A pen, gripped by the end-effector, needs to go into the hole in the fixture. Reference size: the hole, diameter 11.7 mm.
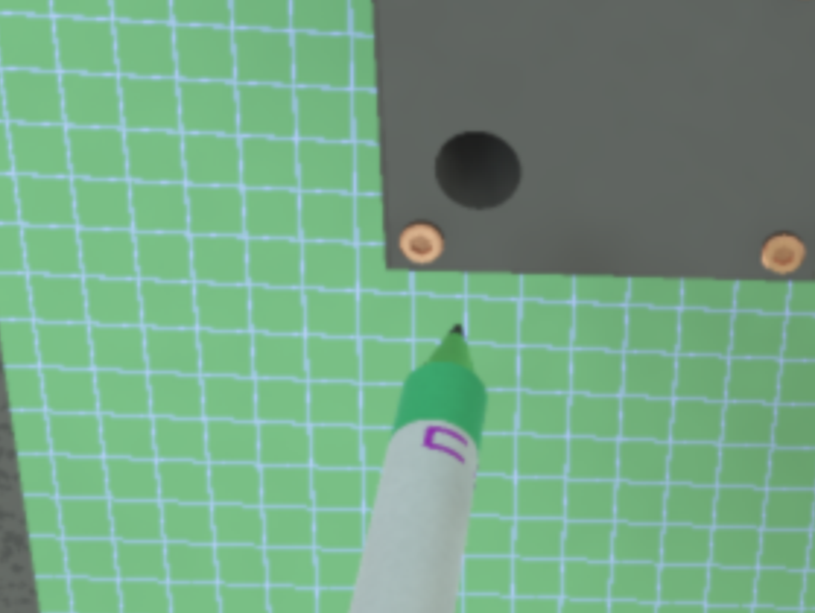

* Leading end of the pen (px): [458, 326]
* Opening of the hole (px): [477, 170]
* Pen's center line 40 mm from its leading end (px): [414, 553]
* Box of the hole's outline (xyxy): [434, 130, 520, 209]
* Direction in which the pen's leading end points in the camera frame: [-0.02, -0.52, 0.86]
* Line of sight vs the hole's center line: 25 deg
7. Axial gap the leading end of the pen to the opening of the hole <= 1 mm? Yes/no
No
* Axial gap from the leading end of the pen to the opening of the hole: 38.6 mm
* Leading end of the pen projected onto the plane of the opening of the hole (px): [487, 185]
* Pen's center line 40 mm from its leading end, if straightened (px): [414, 537]
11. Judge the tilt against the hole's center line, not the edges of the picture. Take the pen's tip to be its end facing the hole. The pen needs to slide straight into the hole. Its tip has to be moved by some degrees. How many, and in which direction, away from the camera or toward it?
3 degrees, away from the camera.
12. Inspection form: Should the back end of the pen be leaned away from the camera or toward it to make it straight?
The back end should be leaned 3° toward the camera.
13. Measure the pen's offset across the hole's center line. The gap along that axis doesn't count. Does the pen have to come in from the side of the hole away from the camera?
Yes
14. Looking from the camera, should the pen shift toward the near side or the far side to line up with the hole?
Near side
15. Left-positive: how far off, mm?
-1.7 mm
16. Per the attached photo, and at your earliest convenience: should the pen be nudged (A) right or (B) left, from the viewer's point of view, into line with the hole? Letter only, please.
B
